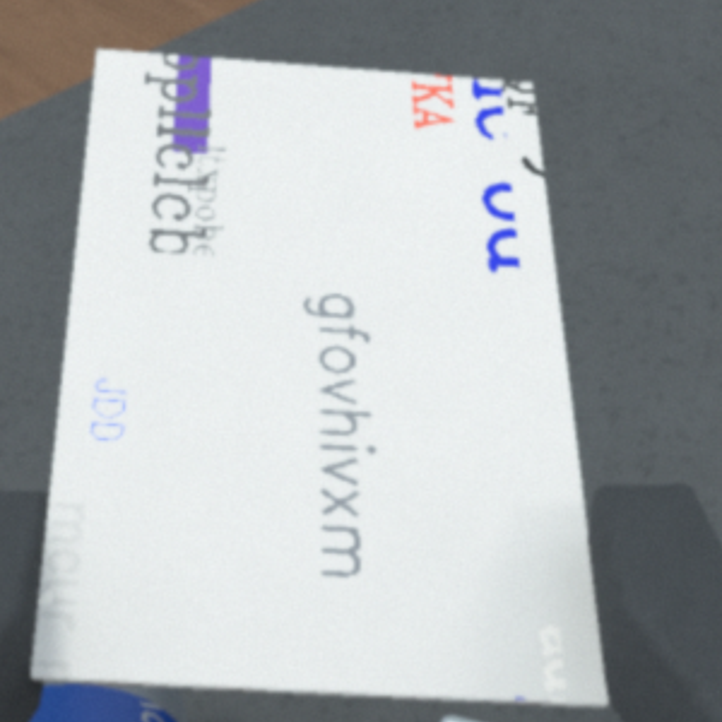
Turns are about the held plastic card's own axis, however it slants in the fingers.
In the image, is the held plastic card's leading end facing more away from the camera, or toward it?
Away

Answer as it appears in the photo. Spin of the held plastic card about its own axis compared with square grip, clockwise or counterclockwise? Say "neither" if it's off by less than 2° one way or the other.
Clockwise

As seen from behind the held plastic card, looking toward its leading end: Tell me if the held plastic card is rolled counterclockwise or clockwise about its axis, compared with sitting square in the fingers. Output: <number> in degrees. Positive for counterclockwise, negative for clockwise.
-7
